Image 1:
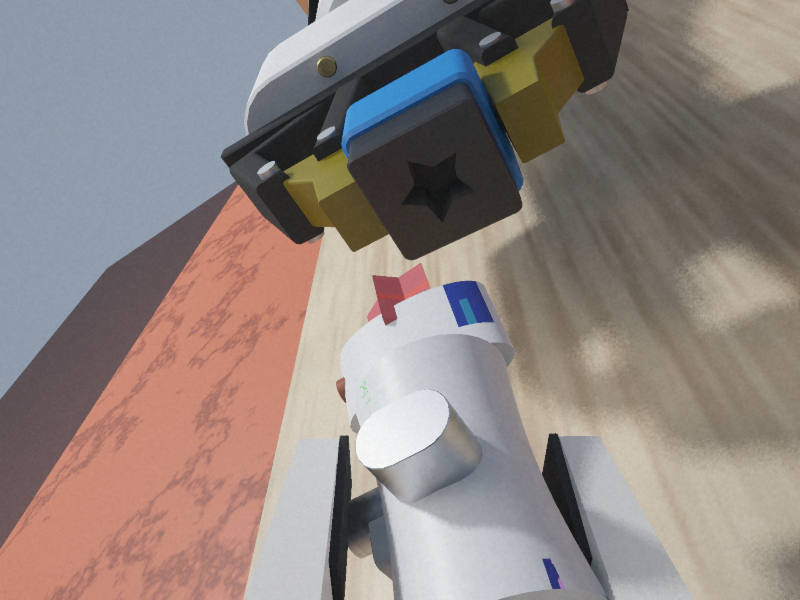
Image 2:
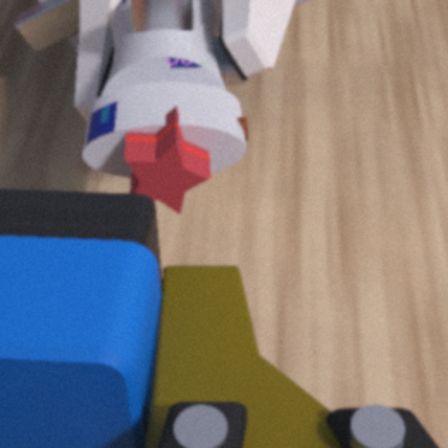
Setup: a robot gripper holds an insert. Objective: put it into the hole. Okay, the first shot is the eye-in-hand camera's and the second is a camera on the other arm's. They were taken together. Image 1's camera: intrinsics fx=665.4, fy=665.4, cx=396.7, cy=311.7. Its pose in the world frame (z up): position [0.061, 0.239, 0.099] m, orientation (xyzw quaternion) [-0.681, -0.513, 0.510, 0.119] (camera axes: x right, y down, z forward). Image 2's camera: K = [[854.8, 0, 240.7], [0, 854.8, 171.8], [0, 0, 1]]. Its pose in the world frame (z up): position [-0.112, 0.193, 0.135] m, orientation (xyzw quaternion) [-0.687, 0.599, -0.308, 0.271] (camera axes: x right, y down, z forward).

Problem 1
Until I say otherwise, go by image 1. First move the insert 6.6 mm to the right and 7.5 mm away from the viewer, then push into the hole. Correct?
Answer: Not yet. That move goes the wrong way. Swing the insert's back end 9.4° to the left, pivoting on its tip. Move the insert 6.6 mm to the right and 7.5 mm toward the viewer. Then slide it straight in.

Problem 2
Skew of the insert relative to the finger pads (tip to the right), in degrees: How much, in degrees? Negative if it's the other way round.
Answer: -9.3
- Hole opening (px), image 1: (436, 187)
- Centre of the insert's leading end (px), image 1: (402, 294)
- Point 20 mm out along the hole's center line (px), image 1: (443, 247)
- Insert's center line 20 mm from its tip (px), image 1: (428, 384)
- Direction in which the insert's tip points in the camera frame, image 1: [-0.17, -0.61, 0.78]
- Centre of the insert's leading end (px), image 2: (164, 181)
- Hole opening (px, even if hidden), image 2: (62, 263)
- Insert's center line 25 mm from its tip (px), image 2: (165, 97)
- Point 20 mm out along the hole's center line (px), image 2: (95, 159)
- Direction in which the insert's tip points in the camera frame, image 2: [0.07, 0.54, -0.84]
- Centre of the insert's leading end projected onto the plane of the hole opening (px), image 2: (141, 290)
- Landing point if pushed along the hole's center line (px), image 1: (401, 227)
